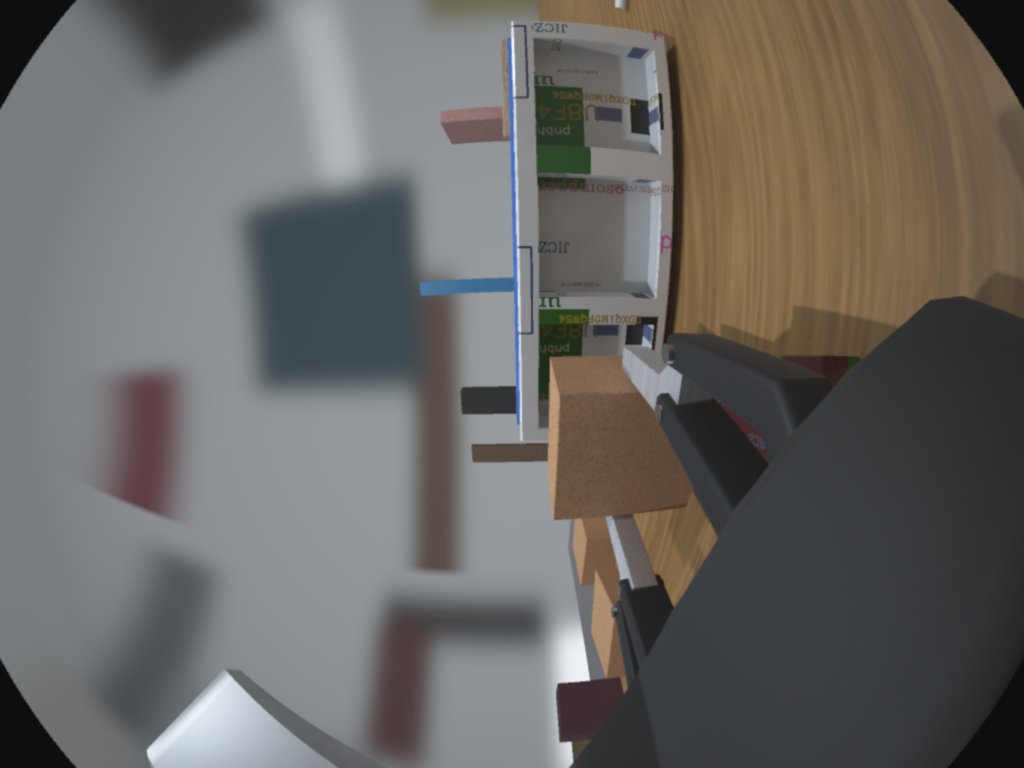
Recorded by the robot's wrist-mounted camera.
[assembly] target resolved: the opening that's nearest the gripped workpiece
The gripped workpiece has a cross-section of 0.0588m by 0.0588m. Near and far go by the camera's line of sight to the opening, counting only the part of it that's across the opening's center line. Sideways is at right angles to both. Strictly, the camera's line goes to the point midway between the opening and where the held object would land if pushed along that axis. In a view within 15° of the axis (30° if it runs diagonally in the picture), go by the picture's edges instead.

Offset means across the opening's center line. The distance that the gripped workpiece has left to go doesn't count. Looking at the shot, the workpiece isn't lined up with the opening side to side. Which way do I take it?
Left

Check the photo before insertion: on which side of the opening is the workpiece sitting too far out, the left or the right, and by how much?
The right, 1.1 mm

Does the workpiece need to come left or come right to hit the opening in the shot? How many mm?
Left, 1.1 mm

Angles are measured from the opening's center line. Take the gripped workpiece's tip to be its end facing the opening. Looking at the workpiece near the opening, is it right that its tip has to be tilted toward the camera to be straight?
No

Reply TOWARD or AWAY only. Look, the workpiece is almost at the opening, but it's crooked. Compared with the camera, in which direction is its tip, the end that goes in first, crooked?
TOWARD
